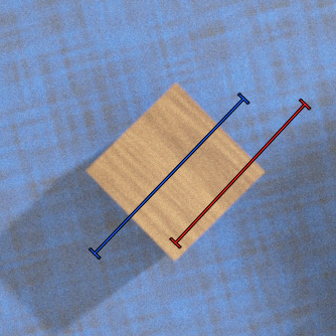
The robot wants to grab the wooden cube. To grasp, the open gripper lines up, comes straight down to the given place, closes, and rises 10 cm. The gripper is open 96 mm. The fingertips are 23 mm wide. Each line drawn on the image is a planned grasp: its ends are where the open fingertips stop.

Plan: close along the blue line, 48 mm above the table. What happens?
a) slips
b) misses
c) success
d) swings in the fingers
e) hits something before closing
c
